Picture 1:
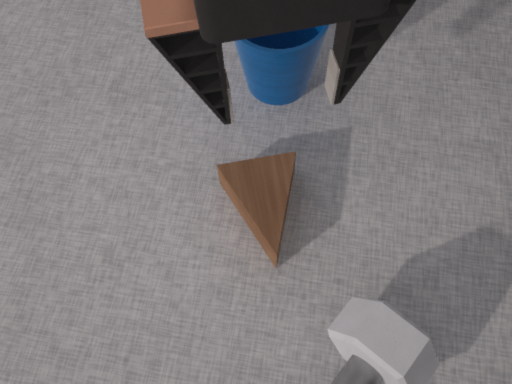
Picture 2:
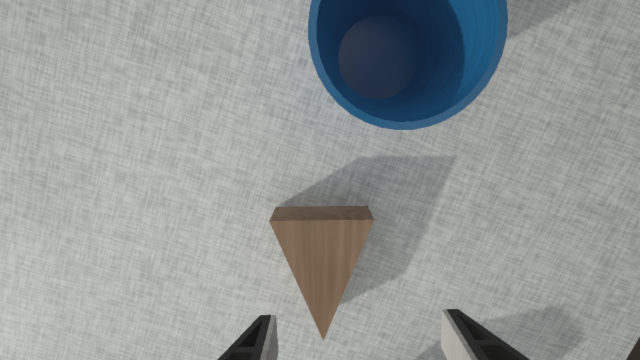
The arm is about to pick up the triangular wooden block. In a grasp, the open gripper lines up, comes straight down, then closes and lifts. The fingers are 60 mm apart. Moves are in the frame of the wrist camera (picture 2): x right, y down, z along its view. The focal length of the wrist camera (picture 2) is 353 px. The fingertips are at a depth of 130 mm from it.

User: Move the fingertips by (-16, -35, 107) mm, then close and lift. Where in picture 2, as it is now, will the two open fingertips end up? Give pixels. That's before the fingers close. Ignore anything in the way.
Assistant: (272, 212) and (361, 209)

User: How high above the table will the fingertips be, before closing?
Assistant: 7 mm

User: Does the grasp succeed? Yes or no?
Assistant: No

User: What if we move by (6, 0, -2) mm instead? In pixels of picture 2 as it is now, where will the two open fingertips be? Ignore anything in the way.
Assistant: (293, 335) and (458, 329)

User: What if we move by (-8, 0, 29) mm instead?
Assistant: (267, 305) and (401, 300)

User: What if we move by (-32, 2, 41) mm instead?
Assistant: (221, 300) and (344, 296)

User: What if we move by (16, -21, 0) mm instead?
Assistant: (321, 277) and (485, 271)
